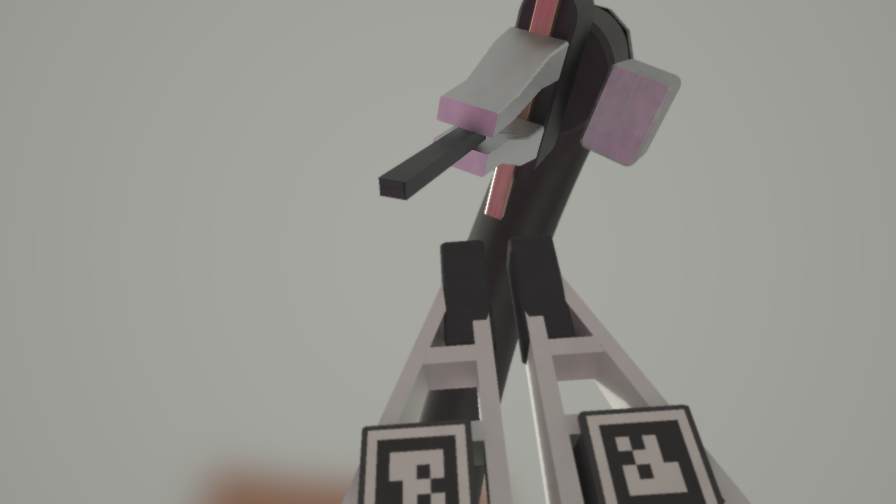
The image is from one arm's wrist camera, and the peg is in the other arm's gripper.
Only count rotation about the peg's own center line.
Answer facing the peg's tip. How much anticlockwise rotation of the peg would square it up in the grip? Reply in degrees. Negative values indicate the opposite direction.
-11
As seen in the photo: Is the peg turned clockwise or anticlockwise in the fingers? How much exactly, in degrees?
11 degrees anticlockwise
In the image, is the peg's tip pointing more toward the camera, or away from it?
Toward
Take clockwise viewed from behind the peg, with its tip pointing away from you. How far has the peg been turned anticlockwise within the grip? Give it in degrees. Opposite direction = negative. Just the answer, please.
-11
